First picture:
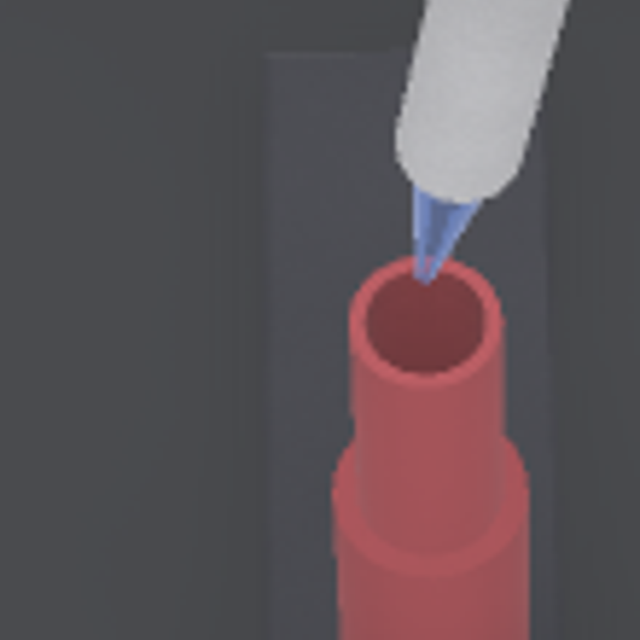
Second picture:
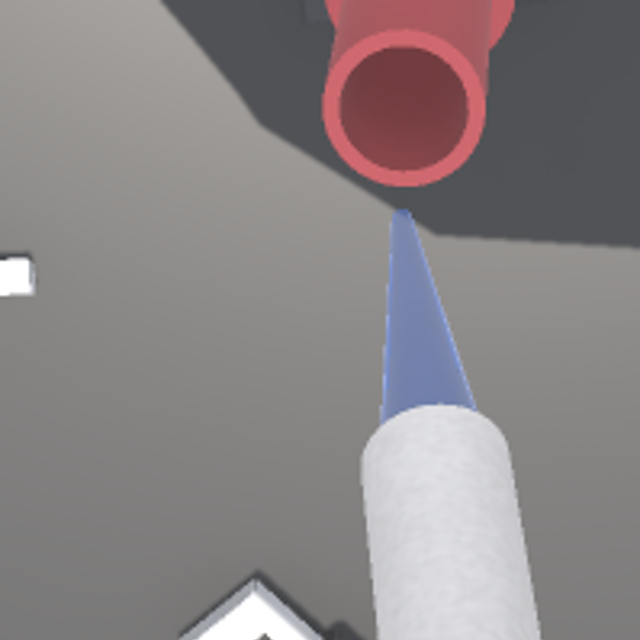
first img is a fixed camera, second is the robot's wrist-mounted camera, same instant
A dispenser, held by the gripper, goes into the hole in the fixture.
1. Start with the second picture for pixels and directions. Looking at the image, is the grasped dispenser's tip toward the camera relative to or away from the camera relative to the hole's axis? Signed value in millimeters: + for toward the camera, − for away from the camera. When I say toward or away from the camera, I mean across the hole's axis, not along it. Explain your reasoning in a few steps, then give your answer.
The second picture: tip at (401, 217), hole at (403, 109)
The first picture: tip at (424, 274), hole at (425, 321)
Let g be the gap along the axis, d the offset away from the second picture's camera, and s the offset to the right in the second picture
s ≈ 0.8 mm
In the second picture it looks 7.2 mm out along the axis: 0.36 g + 0.93 d - 0.01 s = 7.2
In the first picture it looks 3.6 mm out along the axis: 0.5 g - 0.84 d - 0.21 s = 3.6
Solving: g = 12.5 mm, d = 2.9 mm
Answer: -2.9
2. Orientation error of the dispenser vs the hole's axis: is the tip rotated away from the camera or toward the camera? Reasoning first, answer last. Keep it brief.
If it were straight, the dispenser would be seen about 24° from end-on
It's seen about 33° from end-on
Its back end leans 33 - 24 = 9° away from the camera, so its tip points toward the camera
Answer: Toward
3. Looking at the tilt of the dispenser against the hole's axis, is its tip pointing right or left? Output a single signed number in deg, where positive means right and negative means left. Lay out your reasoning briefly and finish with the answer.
Tip at (401, 217)
30 mm back along its center line: (438, 489)
If it were straight, that would be at (377, 421)
The difference has a component of 70.3 px right
At about 16.41 px/mm, that's 70.3 / 16.41 = 4.3 mm
Its back end leans asin(4.3 / 30) = 8° that way, so its tip points left
Answer: -8
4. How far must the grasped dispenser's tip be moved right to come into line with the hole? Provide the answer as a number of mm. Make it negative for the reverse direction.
-0.8
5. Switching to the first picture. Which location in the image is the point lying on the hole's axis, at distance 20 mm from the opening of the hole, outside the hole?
(421, 188)
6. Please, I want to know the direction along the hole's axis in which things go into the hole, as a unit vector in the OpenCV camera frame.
[-0.05, 0.52, 0.86]
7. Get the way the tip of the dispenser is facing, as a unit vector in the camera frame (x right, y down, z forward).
[-0.16, 0.35, 0.92]
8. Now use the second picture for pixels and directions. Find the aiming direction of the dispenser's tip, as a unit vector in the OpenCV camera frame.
[-0.08, -0.71, 0.70]
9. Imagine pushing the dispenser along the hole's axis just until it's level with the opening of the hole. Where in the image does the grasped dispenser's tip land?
(409, 149)
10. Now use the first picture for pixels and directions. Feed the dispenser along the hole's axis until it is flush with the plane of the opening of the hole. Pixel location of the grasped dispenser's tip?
(427, 355)
